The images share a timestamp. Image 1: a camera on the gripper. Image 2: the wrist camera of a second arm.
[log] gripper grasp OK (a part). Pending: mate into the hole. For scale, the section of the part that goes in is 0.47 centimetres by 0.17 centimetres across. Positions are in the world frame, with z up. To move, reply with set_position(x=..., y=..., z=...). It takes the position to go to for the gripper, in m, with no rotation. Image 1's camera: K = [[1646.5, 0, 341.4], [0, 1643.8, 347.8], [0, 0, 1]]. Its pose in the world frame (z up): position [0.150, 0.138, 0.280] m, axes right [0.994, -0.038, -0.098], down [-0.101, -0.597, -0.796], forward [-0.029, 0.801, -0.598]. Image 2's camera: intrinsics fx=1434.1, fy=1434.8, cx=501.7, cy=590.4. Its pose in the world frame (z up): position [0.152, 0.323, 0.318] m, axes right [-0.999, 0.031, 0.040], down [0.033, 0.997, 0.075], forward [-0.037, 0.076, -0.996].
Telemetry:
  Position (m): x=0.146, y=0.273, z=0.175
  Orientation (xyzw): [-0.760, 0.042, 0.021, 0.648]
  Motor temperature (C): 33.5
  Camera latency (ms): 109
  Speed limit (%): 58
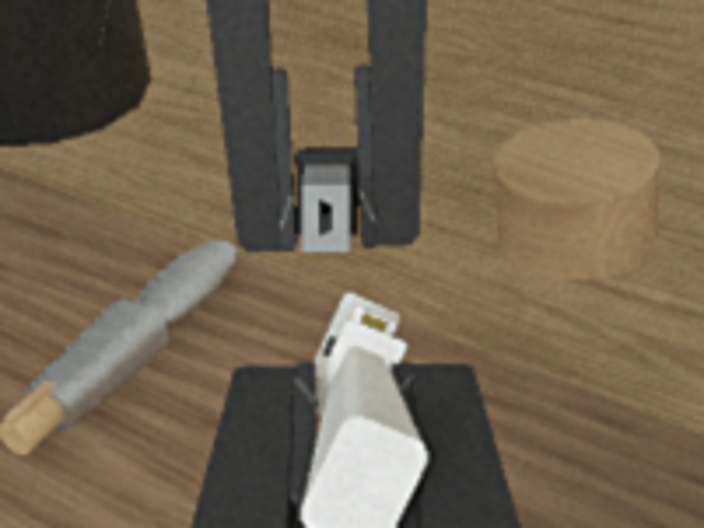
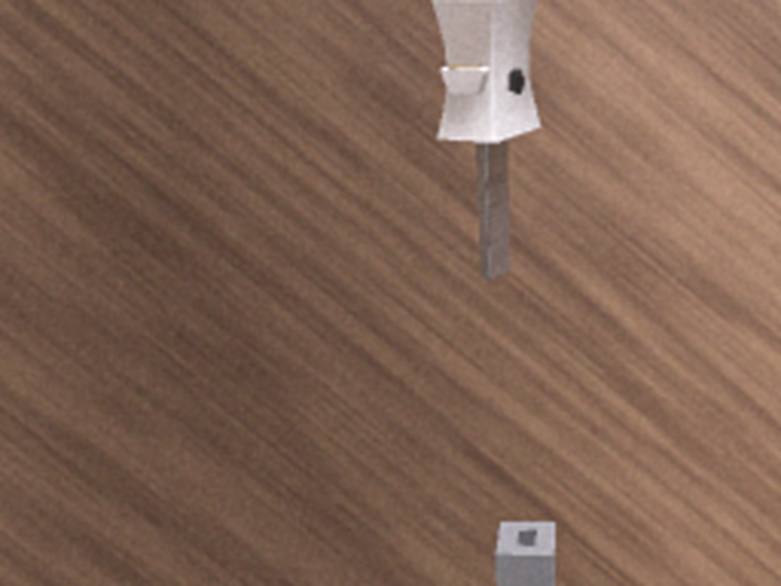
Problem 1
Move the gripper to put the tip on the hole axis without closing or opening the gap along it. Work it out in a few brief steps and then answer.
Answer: Now at x=0.146, y=0.273, z=0.175
Move by x=-0.003, y=0.002, z=0.006
x: 0.146 - 0.003 = 0.143
y: 0.273 + 0.002 = 0.275
z: 0.175 + 0.006 = 0.181
Answer: set_position(x=0.143, y=0.275, z=0.181)
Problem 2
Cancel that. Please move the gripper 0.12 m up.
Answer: set_position(x=0.146, y=0.273, z=0.295)
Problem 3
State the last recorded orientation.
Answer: [-0.760, 0.042, 0.021, 0.648]
